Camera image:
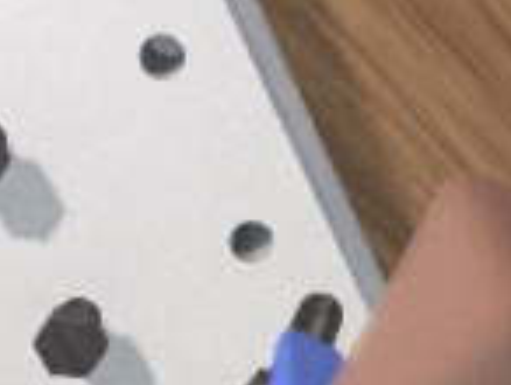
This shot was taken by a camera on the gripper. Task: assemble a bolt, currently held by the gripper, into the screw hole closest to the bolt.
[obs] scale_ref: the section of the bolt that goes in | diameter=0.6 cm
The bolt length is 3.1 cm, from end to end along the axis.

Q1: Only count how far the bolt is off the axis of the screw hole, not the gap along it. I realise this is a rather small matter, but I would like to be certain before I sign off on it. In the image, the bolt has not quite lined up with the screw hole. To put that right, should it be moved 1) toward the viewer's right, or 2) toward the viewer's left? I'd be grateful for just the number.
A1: 2

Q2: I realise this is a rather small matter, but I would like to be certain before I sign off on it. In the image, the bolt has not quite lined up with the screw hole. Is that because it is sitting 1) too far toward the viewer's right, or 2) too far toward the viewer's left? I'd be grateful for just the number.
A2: 1

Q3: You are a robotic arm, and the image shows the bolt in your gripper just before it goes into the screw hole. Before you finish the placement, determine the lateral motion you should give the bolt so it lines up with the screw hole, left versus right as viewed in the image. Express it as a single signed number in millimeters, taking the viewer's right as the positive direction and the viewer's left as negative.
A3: -8.9 mm

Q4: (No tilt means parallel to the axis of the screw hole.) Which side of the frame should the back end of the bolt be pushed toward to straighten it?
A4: Right

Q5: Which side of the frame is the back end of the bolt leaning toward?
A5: Left

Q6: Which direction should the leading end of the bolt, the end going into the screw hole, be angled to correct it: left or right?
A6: left
